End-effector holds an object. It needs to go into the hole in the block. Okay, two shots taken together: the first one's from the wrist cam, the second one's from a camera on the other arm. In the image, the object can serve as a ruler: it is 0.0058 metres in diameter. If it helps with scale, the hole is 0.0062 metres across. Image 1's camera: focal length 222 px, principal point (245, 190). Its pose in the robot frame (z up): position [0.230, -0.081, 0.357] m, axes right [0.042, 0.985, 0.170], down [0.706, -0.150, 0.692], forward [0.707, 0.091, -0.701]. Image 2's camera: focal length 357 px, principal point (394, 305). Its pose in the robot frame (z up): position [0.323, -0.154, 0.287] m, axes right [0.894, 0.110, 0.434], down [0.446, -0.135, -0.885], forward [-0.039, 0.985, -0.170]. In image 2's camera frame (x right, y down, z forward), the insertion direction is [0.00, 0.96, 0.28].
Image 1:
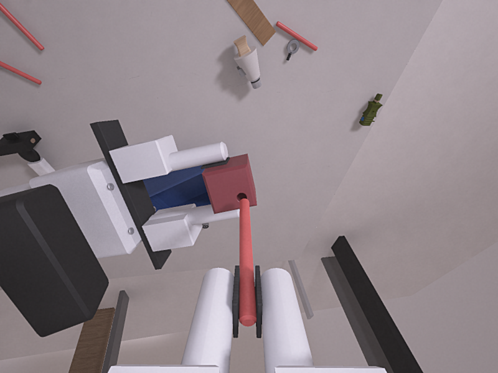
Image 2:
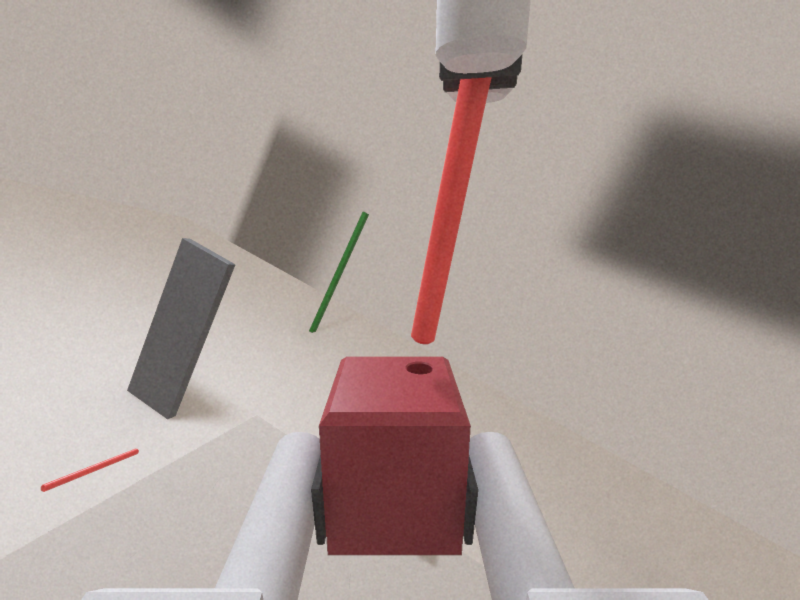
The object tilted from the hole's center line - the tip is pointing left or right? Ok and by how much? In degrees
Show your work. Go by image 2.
Tip at (422, 340)
50 mm back along its center line: (469, 109)
If it were straight, that would be at (427, 106)
The difference has a component of 42.3 px right
At about 5.08 px/mm, that's 42.3 / 5.08 = 8.3 mm
Its tail end leans asin(8.3 / 50) = 10° that way, so its tip points left
Answer: left, 10°
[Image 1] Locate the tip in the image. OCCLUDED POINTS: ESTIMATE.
(244, 201)
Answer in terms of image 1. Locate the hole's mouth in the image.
(241, 197)
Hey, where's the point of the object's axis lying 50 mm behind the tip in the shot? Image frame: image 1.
(246, 269)
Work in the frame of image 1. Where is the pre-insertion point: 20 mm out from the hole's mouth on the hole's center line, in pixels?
(240, 211)
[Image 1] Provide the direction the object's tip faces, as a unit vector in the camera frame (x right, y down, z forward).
[-0.02, -0.50, 0.87]
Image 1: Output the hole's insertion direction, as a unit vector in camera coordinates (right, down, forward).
[0.01, -0.35, 0.94]
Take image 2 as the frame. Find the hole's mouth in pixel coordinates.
(419, 367)
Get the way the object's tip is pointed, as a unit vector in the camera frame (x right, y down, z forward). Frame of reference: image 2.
[-0.17, 0.94, 0.28]
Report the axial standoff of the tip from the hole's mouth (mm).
6.2 mm
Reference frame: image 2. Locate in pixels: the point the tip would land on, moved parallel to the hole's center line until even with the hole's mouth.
(421, 364)
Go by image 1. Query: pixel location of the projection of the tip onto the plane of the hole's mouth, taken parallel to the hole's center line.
(244, 197)
